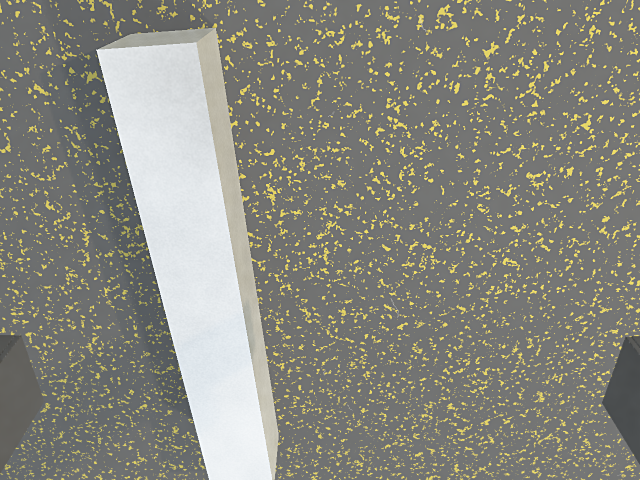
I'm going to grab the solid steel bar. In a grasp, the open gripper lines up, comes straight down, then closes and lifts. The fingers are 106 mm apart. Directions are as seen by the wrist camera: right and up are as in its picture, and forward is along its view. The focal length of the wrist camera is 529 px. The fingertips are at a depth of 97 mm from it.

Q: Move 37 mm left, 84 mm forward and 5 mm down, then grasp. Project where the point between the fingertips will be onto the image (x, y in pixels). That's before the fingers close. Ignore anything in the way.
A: [213, 324]

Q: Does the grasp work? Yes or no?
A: No
